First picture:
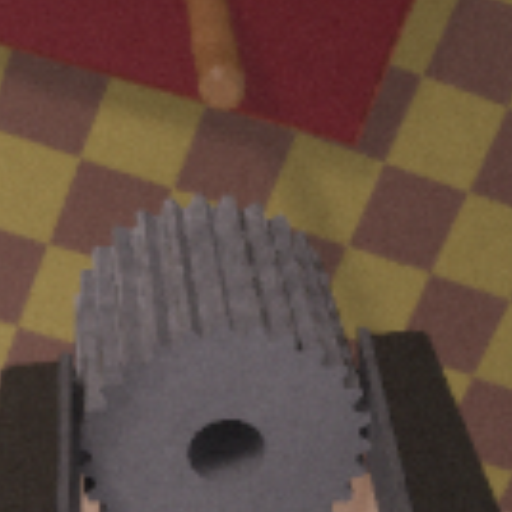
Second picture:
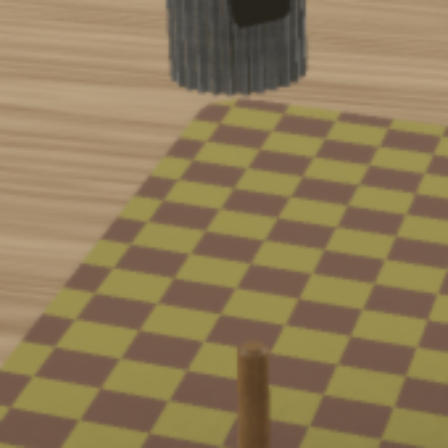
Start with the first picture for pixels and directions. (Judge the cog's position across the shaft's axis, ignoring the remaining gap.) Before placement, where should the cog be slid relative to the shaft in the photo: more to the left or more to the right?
It should be slid more to the right.
